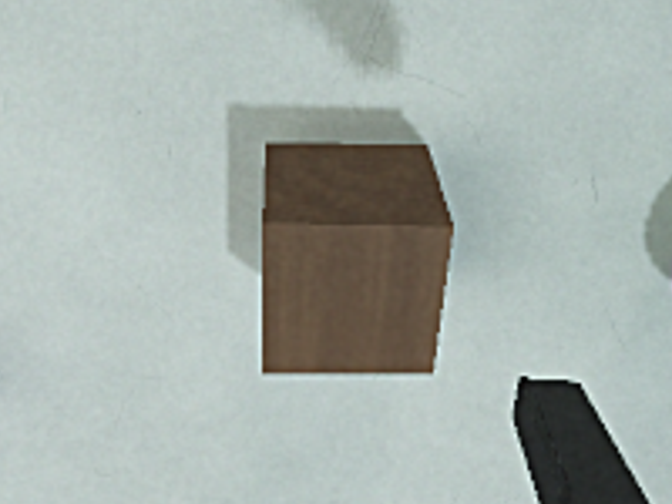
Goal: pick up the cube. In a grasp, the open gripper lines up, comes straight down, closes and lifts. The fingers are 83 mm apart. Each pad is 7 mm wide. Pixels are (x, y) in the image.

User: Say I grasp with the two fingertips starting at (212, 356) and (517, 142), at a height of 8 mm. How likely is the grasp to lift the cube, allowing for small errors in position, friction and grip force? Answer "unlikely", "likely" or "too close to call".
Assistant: too close to call
